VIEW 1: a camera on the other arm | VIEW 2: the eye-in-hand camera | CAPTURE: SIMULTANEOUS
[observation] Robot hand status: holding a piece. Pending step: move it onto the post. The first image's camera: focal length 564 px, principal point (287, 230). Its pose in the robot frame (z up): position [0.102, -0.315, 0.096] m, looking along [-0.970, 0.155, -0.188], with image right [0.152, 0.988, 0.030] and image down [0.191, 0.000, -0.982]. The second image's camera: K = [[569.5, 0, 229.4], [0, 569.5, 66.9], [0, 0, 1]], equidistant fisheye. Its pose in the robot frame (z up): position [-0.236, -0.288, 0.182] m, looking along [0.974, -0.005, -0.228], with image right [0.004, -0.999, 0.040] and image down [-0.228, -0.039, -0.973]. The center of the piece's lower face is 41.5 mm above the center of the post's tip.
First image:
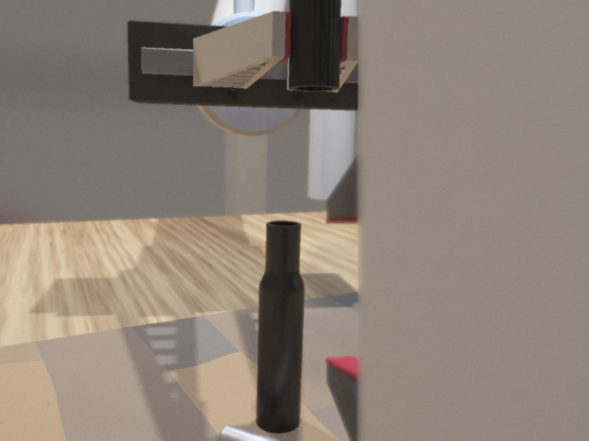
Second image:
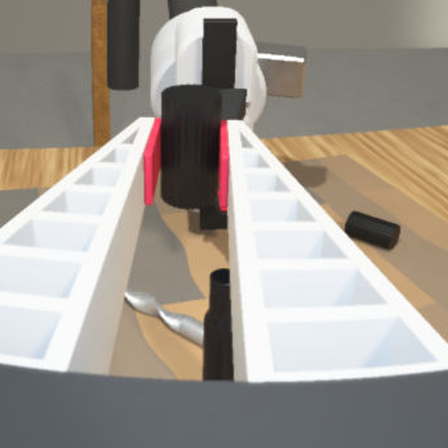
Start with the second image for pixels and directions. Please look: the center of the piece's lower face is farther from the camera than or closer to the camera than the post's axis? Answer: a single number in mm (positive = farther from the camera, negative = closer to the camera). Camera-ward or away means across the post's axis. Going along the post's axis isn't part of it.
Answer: -19
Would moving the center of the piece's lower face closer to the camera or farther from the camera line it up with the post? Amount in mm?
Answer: Farther, 19 mm
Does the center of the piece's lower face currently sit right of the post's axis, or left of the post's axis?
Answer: Left
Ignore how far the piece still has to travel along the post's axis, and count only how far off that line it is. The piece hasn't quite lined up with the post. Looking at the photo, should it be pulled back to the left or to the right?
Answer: It should be pulled back to the right.
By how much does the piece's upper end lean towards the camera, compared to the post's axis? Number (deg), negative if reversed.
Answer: 3
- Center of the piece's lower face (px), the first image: (313, 88)
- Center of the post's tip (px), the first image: (283, 223)
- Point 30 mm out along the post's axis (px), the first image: (286, 123)
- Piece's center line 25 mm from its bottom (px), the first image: (315, 9)
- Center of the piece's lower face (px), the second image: (189, 195)
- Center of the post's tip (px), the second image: (224, 276)
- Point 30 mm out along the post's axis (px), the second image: (228, 201)
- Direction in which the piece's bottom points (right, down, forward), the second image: [-0.05, 0.96, 0.28]
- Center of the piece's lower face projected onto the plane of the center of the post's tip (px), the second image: (187, 307)
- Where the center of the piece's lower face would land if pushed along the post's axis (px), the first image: (309, 213)
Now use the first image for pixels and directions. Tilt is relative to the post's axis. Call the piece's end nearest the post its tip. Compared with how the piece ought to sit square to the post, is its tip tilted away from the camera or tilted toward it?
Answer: Toward it
